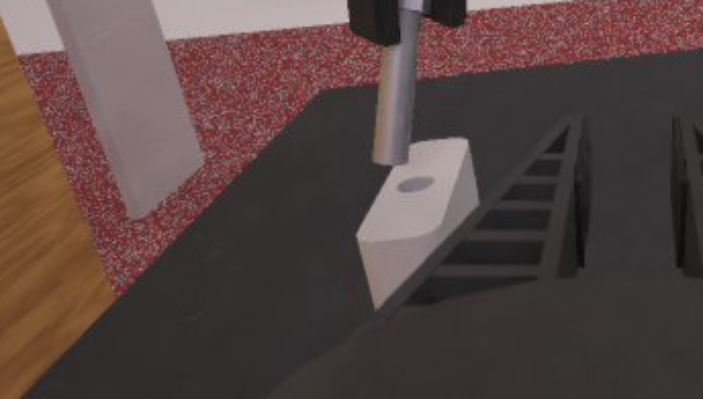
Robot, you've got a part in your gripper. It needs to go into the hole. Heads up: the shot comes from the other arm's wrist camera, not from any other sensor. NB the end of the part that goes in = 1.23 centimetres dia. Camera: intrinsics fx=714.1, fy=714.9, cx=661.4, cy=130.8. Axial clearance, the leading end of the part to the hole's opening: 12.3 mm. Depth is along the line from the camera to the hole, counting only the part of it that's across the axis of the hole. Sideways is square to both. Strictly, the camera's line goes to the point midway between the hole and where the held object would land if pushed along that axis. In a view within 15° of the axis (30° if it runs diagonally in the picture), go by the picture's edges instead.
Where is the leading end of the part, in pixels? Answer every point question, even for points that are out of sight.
[390, 161]
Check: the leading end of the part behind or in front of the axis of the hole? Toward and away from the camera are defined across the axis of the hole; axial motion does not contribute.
In front
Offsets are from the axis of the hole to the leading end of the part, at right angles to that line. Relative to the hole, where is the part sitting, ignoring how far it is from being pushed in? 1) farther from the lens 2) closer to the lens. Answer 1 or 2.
2
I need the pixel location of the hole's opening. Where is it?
[415, 184]
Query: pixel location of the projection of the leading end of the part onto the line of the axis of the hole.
[409, 154]
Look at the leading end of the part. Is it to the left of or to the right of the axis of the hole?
Left
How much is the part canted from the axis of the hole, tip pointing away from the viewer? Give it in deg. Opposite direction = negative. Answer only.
-9
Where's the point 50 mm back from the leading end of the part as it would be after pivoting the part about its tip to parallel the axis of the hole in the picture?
[360, 29]
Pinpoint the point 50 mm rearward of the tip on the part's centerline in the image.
[402, 26]
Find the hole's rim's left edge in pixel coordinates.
[396, 188]
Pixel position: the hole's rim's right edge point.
[434, 180]
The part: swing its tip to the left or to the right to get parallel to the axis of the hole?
Right
